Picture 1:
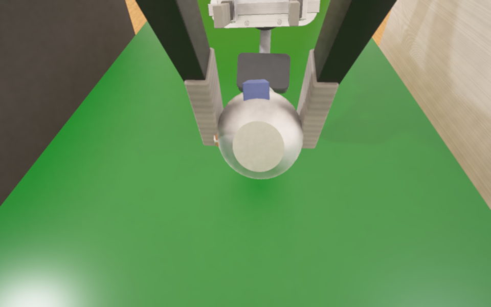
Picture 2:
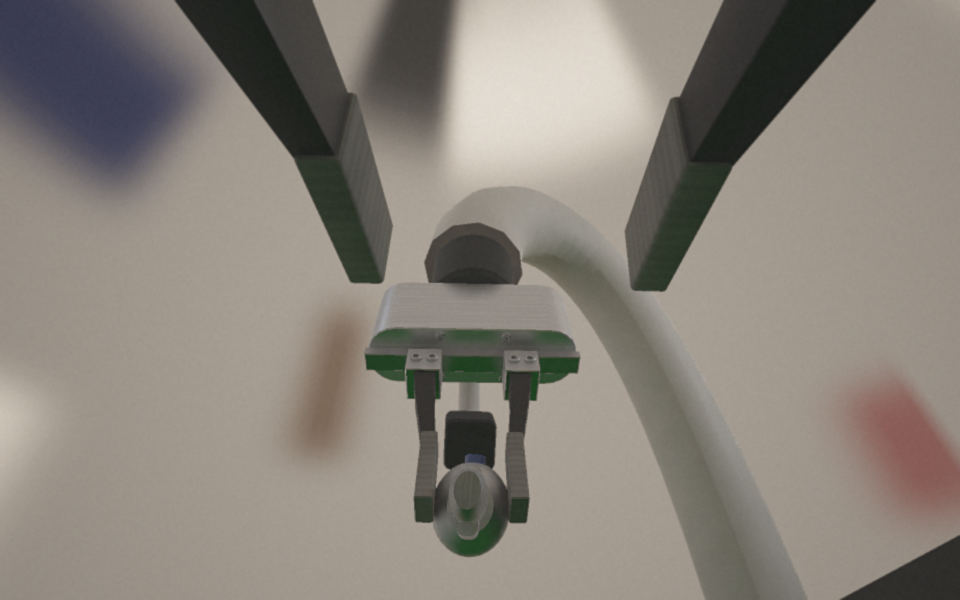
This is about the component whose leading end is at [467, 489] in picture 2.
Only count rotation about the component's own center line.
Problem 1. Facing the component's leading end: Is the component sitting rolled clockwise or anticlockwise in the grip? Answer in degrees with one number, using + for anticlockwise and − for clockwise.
-4

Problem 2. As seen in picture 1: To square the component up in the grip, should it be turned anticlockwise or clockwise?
Clockwise

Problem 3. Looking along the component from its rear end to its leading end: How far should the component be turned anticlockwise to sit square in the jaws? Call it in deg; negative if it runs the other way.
-4
